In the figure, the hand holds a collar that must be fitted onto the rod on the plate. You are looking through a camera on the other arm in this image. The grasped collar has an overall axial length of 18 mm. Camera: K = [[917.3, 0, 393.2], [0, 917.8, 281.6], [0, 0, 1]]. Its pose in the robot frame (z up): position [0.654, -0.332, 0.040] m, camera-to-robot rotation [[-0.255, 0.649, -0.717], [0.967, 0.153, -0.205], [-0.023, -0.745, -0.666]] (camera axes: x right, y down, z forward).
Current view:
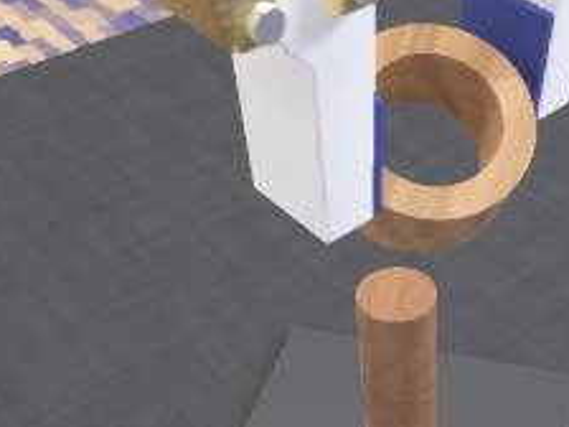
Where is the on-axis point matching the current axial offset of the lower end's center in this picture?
x=392, y=173
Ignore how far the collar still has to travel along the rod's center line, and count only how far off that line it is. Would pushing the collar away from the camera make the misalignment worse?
Yes
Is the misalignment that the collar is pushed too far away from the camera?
Yes
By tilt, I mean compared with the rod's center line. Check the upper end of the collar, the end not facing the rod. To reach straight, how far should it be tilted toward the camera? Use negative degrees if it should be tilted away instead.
-32°
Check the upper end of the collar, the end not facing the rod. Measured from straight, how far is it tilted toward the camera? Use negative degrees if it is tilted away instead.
32°
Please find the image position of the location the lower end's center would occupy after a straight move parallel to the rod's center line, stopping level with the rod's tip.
x=416, y=280
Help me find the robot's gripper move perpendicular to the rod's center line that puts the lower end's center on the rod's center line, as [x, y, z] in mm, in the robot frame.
[4.7, -3.0, 0.0]
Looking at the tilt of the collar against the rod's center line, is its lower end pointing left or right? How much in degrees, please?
left, 9°
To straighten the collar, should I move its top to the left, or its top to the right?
Top to the left
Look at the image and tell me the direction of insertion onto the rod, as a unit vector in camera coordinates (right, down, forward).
[0.02, 0.75, 0.67]
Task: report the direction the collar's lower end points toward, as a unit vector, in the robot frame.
[-0.47, -0.29, -0.83]
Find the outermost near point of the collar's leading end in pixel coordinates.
x=407, y=252
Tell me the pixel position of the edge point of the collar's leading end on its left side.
x=319, y=157
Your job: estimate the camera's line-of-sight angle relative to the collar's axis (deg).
25°
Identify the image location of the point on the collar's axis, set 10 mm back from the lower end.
x=424, y=138
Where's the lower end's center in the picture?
x=415, y=161
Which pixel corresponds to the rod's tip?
x=396, y=293
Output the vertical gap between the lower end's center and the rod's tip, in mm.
29.6 mm
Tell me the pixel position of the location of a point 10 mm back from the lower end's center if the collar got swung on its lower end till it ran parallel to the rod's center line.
x=414, y=114
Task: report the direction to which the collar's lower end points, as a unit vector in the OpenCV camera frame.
[-0.14, 0.27, 0.95]
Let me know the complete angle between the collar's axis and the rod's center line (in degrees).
33°
